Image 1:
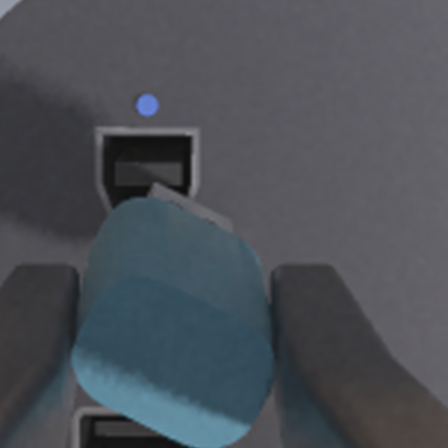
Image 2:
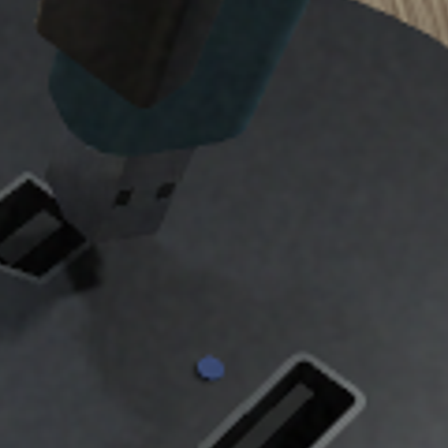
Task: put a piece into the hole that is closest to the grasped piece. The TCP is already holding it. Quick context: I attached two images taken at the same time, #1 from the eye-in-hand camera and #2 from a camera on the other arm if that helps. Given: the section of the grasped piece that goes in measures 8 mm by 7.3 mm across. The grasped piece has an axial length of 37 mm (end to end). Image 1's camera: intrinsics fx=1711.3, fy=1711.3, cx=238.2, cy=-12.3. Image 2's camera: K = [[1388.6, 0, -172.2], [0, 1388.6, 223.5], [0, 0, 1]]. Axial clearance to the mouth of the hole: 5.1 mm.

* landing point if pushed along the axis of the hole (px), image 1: (179, 225)
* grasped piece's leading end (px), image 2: (106, 205)
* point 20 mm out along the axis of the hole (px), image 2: (59, 59)
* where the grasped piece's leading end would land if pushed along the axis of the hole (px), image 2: (96, 244)
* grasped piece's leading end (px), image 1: (175, 235)
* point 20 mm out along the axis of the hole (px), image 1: (125, 209)
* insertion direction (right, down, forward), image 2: [0.00, 0.63, 0.78]

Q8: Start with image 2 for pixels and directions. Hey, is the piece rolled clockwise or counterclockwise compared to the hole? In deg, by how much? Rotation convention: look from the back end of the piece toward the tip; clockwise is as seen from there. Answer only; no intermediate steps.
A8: 27° clockwise

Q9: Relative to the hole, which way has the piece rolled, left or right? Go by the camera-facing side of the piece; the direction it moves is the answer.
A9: left
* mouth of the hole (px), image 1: (147, 175)
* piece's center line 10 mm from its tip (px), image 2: (140, 120)
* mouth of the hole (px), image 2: (28, 231)
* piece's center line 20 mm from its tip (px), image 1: (174, 296)
